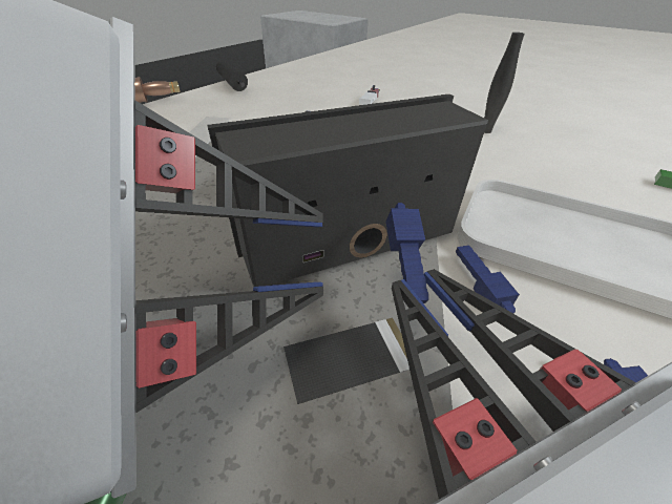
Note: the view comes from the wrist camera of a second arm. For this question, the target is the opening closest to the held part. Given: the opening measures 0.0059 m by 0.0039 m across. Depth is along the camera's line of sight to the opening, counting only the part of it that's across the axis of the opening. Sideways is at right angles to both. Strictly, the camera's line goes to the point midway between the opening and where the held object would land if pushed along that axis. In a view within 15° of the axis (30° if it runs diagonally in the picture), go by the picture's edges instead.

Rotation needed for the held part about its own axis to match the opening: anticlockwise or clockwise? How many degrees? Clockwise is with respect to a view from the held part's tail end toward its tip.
Unclear from this view: probably between 28° clockwise and 5° anticlockwise. A closer look or another angle would help.
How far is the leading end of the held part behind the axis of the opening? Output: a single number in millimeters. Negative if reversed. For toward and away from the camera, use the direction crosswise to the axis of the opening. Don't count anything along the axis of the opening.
8.0
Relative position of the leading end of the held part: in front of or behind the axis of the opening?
Behind
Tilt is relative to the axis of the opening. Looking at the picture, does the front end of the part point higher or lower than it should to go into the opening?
higher
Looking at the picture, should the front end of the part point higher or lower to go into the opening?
lower
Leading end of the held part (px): (399, 203)
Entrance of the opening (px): (374, 190)
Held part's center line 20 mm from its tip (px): (406, 237)
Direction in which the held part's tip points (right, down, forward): [-0.07, -0.88, 0.46]
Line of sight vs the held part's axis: 56°
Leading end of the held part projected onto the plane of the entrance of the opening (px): (387, 192)
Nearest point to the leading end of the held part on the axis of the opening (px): (385, 202)
